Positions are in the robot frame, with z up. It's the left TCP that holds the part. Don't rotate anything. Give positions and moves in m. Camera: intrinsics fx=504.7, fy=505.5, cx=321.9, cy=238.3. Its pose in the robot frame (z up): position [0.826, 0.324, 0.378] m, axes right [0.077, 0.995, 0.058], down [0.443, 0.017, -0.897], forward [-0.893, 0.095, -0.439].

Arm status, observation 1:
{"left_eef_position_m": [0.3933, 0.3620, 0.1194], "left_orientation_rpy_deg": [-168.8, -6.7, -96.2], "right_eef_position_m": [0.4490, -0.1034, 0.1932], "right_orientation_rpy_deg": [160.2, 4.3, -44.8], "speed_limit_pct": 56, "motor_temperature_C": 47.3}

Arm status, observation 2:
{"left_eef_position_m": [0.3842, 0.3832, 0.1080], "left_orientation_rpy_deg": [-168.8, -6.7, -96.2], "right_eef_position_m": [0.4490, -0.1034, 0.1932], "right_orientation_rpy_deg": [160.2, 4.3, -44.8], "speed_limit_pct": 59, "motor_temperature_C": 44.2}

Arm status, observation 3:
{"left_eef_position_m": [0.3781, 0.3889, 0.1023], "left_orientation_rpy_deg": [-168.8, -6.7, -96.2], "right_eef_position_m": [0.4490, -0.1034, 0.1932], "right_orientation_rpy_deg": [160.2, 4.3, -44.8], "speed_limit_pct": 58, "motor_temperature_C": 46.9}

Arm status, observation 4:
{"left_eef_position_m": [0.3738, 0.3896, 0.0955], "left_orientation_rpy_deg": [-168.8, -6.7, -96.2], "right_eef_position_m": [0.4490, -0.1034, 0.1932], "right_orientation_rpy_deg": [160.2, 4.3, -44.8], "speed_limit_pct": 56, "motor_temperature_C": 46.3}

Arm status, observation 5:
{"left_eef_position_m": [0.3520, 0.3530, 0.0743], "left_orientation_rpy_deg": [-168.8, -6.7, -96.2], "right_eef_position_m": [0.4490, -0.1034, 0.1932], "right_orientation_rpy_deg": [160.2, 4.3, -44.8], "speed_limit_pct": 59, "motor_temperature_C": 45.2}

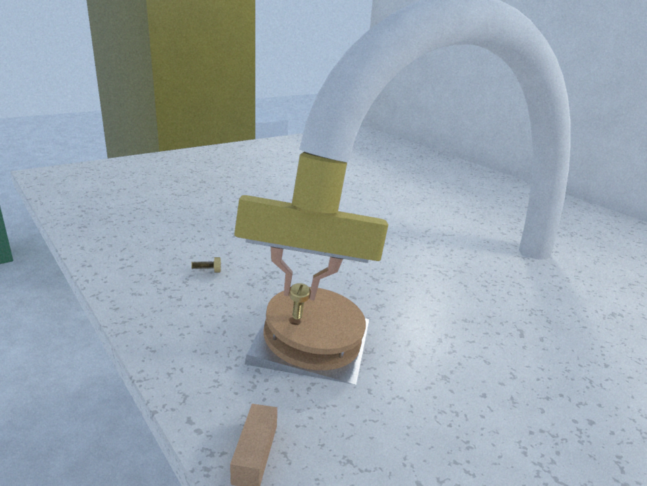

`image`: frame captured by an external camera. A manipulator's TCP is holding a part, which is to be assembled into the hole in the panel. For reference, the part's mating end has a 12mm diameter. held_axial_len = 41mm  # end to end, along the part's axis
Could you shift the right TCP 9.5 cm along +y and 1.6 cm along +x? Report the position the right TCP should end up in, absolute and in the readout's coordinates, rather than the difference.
[0.4650, -0.0084, 0.1932]
